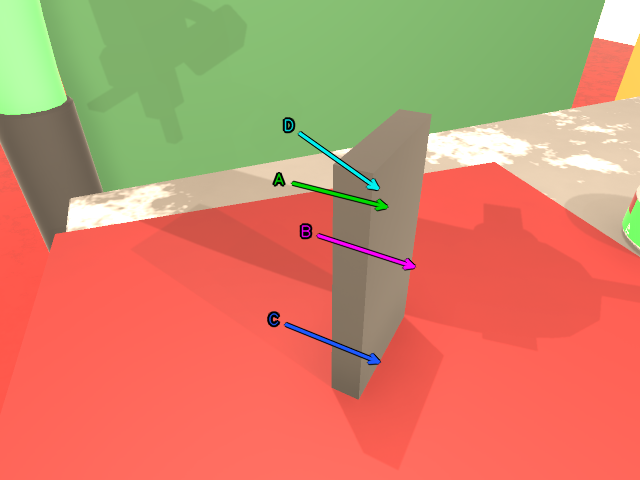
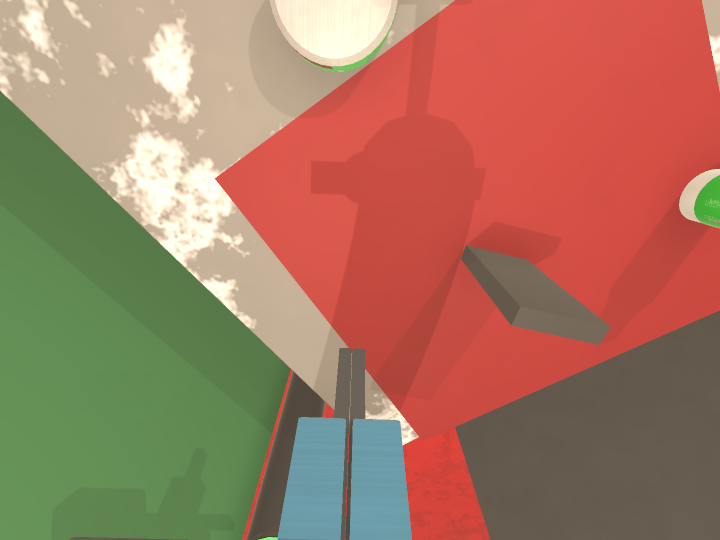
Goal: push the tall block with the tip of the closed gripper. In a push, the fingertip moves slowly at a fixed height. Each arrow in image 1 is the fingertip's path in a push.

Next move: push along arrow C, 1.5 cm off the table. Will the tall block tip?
No.
